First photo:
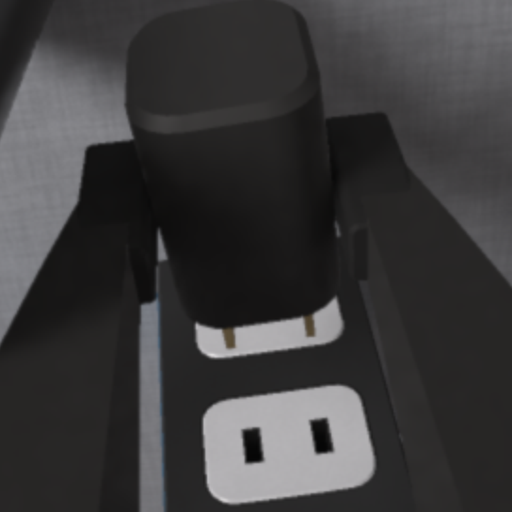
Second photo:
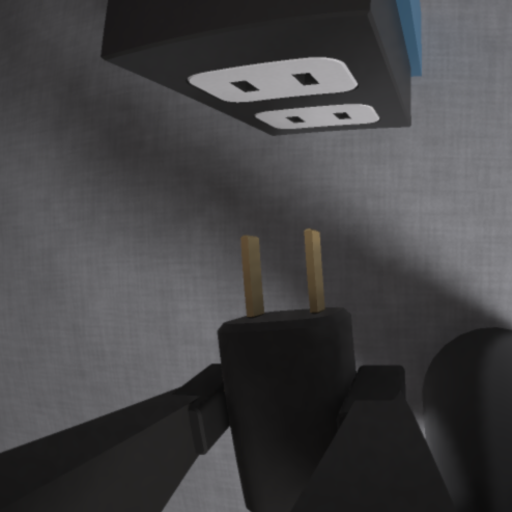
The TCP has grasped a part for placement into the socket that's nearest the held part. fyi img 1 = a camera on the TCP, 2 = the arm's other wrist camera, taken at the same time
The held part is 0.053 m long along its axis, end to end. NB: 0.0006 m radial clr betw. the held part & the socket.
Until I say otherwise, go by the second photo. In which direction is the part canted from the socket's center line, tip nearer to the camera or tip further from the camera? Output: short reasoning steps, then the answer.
If it were straight, the part would be seen about 91° from end-on
It's seen about 85° from end-on
Its back end leans 91 - 85 = 6° nearer to the camera, so its tip points further from the camera
Answer: further
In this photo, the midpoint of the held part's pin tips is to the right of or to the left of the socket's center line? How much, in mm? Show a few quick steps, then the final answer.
Tip at (280, 232), socket at (275, 82)
Gap along the axis ≈ 29.6 mm
Pushed straight in, it lands at (279, 82)
Its miss has a component of 4.6 px to the right
Scale that way ≈ 5.08 px/mm
Offset = 4.6 / 5.08 = 0.9 mm
Answer: right, 0.9 mm
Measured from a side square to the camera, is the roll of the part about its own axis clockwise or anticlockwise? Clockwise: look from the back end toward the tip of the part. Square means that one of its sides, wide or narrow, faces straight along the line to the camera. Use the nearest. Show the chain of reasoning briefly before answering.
Across its tip, its midline runs from (246, 236) to (315, 229)
Square to the camera, that would run from (244, 235) to (316, 230)
So it's rolled about 17° anticlockwise
Answer: anticlockwise
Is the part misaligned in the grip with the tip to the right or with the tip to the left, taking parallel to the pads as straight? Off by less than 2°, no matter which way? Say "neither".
left
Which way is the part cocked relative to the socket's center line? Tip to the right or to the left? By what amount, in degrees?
left, 1°
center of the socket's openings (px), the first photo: (287, 440)
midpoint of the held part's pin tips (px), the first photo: (269, 329)
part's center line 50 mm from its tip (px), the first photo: (220, 69)
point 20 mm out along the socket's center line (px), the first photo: (279, 368)
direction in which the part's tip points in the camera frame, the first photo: [0.17, 0.75, 0.65]
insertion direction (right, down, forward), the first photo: [0.13, 0.80, 0.58]
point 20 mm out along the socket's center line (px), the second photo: (274, 183)
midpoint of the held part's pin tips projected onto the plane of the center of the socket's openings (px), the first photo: (282, 441)
